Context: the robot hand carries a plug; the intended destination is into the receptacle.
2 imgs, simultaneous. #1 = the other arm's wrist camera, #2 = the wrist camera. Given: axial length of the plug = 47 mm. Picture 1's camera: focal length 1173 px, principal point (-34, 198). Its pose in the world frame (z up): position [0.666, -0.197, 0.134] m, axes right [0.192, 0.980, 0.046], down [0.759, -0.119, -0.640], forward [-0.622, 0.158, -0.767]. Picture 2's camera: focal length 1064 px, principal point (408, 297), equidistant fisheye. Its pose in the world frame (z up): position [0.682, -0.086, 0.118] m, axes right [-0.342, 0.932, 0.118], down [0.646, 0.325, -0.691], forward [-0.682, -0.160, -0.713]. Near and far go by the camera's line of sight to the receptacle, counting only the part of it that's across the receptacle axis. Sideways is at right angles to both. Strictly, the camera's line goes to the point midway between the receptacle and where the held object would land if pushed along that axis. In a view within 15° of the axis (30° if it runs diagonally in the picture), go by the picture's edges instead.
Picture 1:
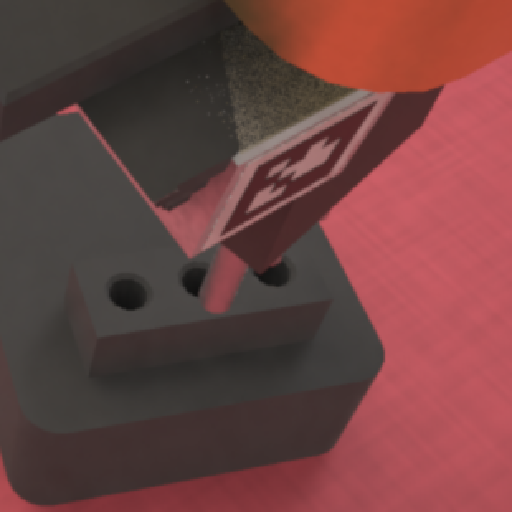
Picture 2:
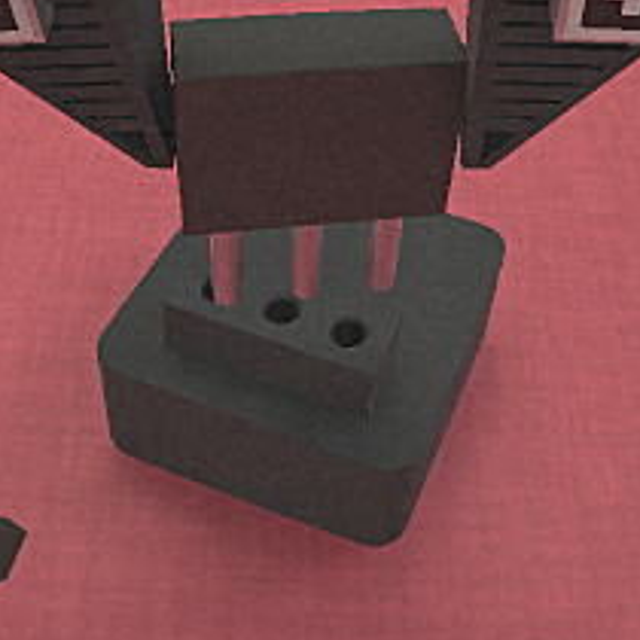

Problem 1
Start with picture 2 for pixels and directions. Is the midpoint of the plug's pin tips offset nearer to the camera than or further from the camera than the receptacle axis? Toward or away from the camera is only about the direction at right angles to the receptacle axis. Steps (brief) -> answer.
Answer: Picture 2: tip at (304, 287), receptacle at (282, 308)
Picture 1: tip at (266, 252), receptacle at (201, 280)
Let g be the gap along the axis, d the offset away from picture 2's camera, and s the offset to the right in picture 2
s ≈ 3.4 mm
In picture 2 it looks 3.6 mm out along the axis: 0.68 g + 0.73 d - 0.01 s = 3.6
In picture 1 it looks 7.5 mm across the axis (right is positive): -0.82 d + 0.57 s = 7.5
Solving: g = 12.6 mm, d = -6.8 mm
So: Nearer
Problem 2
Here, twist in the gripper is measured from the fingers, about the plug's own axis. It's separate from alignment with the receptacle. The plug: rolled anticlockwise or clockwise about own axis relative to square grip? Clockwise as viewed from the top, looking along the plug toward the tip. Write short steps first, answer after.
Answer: Across its tip, its midline runs from (214, 295) to (392, 278)
Square in the fingers, that would run from (214, 281) to (394, 293)
So it's rolled about 12° anticlockwise
So: Anticlockwise
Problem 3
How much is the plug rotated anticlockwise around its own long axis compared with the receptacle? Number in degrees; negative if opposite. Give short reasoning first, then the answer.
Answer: Across its tip, its midline runs from (214, 295) to (392, 278)
Matched to the receptacle, that would run from (223, 259) to (389, 315)
So it's rolled about 32° anticlockwise
So: 32
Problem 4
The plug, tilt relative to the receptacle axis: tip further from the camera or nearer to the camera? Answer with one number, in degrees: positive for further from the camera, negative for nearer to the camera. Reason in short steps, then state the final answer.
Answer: If it were straight, the plug would be seen about 44° from end-on
It's seen about 42° from end-on
Its top leans 44 - 42 = 2° nearer to the camera, so its tip points further from the camera
So: 2
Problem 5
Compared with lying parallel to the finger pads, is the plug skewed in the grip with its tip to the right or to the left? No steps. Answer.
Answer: Left
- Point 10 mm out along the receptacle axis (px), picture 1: (214, 241)
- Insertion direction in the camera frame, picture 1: [-0.05, 0.64, 0.77]
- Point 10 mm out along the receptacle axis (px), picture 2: (284, 266)
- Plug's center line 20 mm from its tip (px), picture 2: (309, 193)
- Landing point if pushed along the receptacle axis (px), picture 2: (300, 339)
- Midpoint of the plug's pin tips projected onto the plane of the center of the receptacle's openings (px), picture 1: (246, 301)
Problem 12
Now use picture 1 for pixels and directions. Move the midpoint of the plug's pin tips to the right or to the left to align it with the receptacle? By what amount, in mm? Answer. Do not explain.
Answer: Left, 7.5 mm
